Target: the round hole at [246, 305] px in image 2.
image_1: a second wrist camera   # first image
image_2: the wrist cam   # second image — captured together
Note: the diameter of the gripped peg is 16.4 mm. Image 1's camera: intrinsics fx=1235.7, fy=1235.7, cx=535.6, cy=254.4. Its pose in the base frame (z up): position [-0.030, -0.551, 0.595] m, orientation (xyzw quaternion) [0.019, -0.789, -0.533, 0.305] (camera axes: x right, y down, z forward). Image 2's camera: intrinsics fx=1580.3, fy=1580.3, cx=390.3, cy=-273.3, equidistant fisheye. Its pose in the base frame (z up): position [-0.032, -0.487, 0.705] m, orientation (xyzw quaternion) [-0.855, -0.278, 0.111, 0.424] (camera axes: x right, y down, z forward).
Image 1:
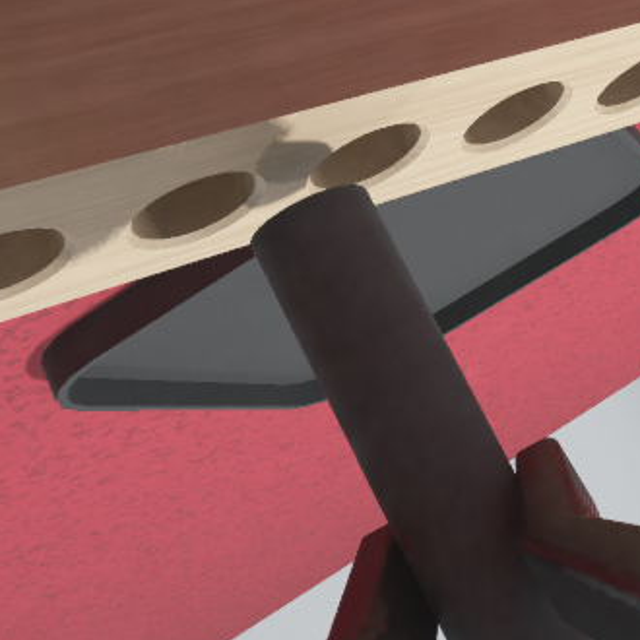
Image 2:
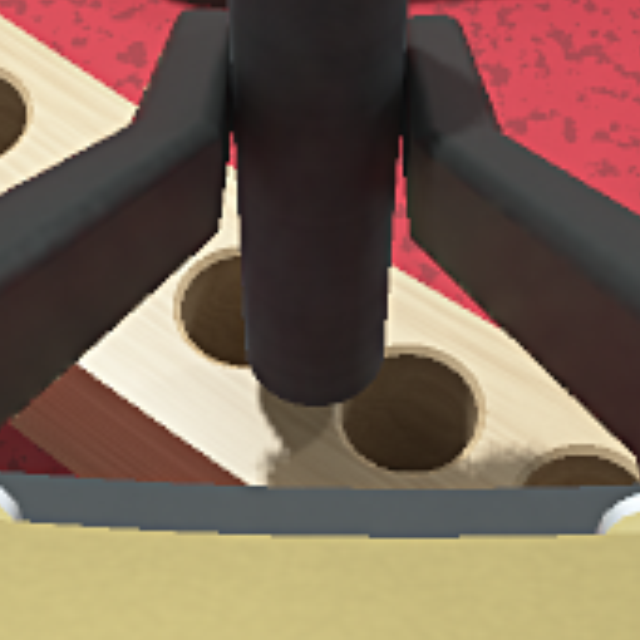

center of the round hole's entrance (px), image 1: x=369, y=161
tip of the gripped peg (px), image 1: x=309, y=218
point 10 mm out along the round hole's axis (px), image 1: x=400, y=223
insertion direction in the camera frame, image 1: [-0.46, -0.85, 0.25]
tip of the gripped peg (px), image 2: x=315, y=347
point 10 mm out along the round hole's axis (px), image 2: x=244, y=263
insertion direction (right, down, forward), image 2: [-0.05, 0.79, 0.62]
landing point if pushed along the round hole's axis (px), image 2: x=314, y=373
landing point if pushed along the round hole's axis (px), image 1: x=288, y=176

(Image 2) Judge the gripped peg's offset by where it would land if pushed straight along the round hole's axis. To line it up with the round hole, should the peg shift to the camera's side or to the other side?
the other side

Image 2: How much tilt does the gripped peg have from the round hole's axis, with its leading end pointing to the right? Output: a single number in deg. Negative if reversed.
0.2

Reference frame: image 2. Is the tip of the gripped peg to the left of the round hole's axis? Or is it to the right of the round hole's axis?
right

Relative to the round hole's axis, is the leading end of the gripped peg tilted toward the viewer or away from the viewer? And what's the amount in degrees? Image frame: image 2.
toward, 2.4 degrees

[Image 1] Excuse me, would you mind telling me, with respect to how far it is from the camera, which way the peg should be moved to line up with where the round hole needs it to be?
Farther from the camera

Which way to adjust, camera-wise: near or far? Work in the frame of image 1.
Far.
